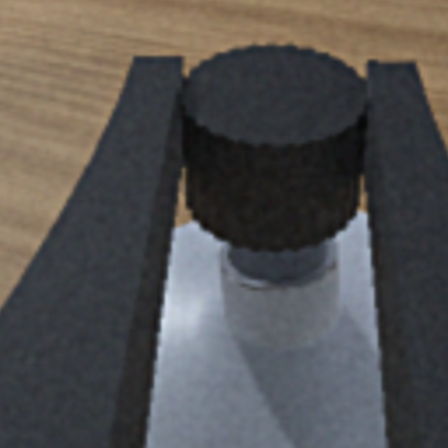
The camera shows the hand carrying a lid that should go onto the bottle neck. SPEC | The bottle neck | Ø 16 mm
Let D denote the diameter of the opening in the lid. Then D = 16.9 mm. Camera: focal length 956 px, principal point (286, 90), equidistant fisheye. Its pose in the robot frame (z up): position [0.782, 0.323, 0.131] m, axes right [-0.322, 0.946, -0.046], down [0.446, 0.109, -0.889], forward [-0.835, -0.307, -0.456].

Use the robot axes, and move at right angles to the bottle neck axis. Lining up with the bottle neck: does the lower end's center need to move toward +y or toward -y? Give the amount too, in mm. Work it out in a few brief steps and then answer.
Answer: Move to the right ≈ 0.2 mm, along [-0.37, 0.93, 0.00]
Move further from the camera ≈ 0.0 mm, along [-0.93, -0.37, 0.00]
y: 0.2 × 0.93 + 0.0 × -0.37 = 0.2 mm
Answer: +y, 0.2 mm
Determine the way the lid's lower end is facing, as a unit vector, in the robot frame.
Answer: [-0.06, -0.09, -0.99]
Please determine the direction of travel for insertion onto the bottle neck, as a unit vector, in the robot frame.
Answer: [0.00, 0.00, -1.00]
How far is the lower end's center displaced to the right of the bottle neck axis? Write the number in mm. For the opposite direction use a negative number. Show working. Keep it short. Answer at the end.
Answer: Lower end at (272, 193), bottle neck at (278, 251)
Gap along the axis ≈ 9.0 mm
Pushed straight on, it lands at (276, 251)
Its miss has a component of 1.8 px to the left
Scale that way ≈ 7.74 px/mm
Offset = 1.8 / 7.74 = 0.2 mm
Answer: -0.2
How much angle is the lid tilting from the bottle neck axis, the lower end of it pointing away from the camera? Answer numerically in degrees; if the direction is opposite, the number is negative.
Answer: 5
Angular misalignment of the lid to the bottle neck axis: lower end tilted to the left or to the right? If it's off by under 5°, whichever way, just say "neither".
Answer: neither
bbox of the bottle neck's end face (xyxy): [216, 216, 339, 290]
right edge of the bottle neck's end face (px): (339, 247)
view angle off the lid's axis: 51°
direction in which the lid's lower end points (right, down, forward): [-0.02, 0.84, 0.54]
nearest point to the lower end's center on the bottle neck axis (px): (274, 193)
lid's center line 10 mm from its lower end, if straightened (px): (268, 123)
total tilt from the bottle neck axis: 7°
